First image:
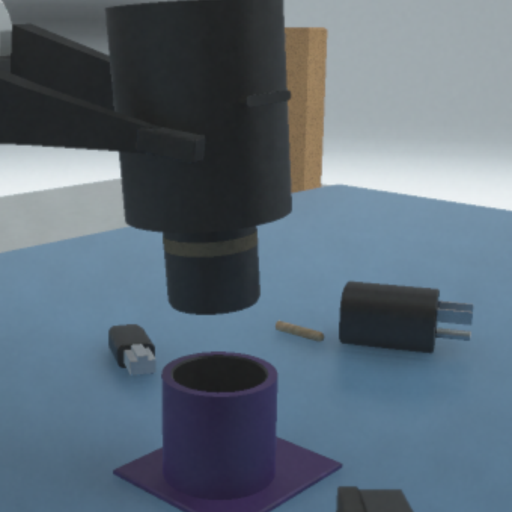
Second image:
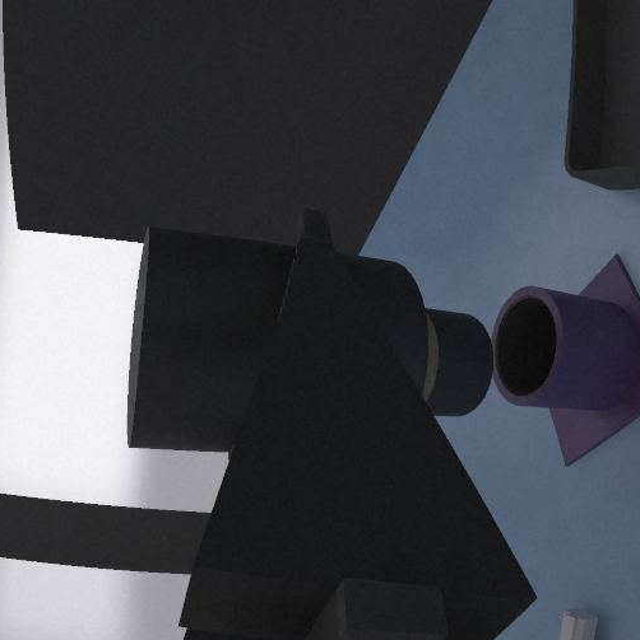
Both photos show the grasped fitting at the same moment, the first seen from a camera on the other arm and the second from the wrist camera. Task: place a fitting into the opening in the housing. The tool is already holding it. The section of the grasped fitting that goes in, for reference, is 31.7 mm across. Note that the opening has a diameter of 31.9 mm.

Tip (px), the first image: [214, 300]
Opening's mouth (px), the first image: [219, 372]
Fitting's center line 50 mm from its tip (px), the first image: [204, 154]
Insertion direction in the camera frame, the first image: [0.00, 0.96, 0.27]
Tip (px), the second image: [463, 365]
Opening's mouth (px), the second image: [523, 345]
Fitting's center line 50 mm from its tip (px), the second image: [311, 352]
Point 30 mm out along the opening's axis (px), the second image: [446, 335]
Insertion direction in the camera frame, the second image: [0.96, 0.11, 0.26]
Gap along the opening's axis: 22.8 mm
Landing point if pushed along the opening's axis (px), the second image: [521, 371]
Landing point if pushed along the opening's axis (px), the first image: [214, 363]

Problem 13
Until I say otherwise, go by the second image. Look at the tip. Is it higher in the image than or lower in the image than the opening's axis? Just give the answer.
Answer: Lower

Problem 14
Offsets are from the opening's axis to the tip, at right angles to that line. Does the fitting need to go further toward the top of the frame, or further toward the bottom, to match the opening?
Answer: Further toward the top

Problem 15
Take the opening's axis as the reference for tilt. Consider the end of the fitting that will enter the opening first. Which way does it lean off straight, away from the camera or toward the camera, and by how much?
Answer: Away from the camera, 3.9°

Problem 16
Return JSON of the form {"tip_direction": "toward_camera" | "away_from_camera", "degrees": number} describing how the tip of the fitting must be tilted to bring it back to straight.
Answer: {"tip_direction": "toward_camera", "degrees": 3.9}

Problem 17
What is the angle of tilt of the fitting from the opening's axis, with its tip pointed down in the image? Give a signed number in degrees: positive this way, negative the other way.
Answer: -0.9
